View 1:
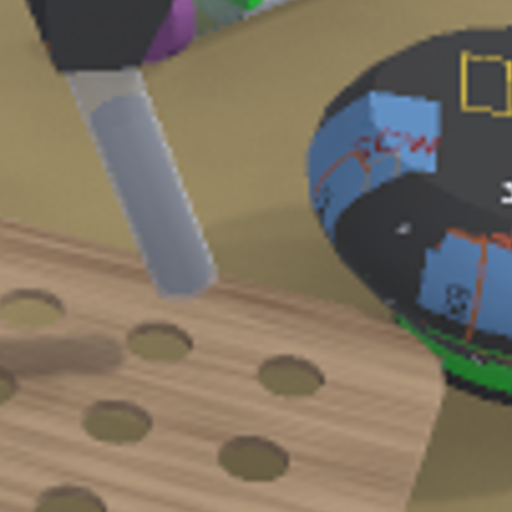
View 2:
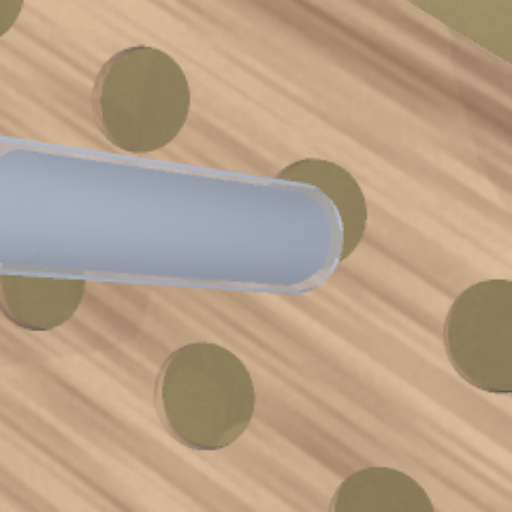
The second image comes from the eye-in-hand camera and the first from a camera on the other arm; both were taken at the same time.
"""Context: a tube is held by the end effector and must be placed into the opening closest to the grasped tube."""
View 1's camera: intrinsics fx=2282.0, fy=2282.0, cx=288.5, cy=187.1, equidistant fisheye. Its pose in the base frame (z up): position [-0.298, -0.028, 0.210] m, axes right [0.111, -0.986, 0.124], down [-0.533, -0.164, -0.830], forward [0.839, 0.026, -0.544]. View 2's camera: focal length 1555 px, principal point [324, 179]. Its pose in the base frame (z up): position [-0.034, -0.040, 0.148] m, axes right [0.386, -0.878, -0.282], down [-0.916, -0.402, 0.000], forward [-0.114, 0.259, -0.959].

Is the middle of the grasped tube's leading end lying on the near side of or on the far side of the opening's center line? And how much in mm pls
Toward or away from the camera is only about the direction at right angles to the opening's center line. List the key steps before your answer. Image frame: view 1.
View 1: tip at [187, 283], opening at [158, 341]
View 2: tip at [304, 239], opening at [313, 213]
Let g be the gap along the axis, d the offset away from view 1's camera, and s the offset to the right in view 1
s ≈ 3.0 mm
In view 1 it looks 8.1 mm out along the axis: 0.8 g + 0.6 d = 8.1
In view 2 it looks 1.9 mm across the axis (down is positive): -0.92 d + 0.4 s = 1.9
Solving: g = 10.7 mm, d = -0.8 mm
Final answer: near side, 0.8 mm
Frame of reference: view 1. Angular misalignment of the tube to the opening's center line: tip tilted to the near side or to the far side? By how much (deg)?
far side, 2°
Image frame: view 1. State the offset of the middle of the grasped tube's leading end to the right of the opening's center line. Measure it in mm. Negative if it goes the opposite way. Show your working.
Tip at [187, 283], opening at [158, 341]
Gap along the axis ≈ 10.8 mm
Pushed straight in, it lands at [180, 348]
Its miss has a component of 21.8 px right
Scale that way ≈ 7.36 px/mm
Offset = 21.8 / 7.36 = 3.0 mm
Final answer: 3.0
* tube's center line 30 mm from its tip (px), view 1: [113, 101]
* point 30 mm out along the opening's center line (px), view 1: [180, 157]
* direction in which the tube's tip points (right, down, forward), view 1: [0.29, 0.79, 0.54]
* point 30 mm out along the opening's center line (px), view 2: [181, 223]
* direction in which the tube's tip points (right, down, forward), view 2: [0.64, 0.10, 0.77]
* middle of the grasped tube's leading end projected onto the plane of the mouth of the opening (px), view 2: [342, 234]
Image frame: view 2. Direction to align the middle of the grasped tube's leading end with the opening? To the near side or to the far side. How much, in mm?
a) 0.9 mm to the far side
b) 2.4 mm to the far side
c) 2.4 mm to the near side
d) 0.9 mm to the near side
b
